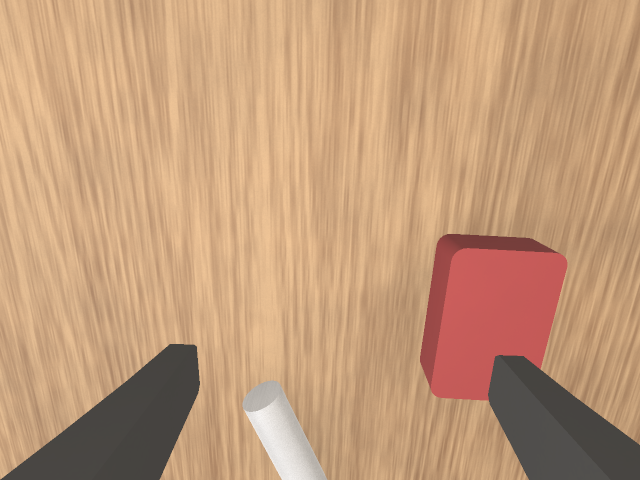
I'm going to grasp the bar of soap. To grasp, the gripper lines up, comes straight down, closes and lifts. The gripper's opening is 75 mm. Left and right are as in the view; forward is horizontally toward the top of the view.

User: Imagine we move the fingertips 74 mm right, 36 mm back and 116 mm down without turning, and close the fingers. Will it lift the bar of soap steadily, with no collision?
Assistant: No.

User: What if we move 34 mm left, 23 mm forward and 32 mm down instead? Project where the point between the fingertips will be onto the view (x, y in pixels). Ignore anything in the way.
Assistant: (238, 246)

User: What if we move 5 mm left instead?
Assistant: (322, 370)

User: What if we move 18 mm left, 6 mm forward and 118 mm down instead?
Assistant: (304, 229)

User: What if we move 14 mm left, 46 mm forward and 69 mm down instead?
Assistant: (304, 163)

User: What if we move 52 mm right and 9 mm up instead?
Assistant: (569, 398)

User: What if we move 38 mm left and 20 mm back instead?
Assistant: (202, 431)

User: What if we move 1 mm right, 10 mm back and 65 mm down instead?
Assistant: (339, 296)

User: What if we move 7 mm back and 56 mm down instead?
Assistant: (339, 299)
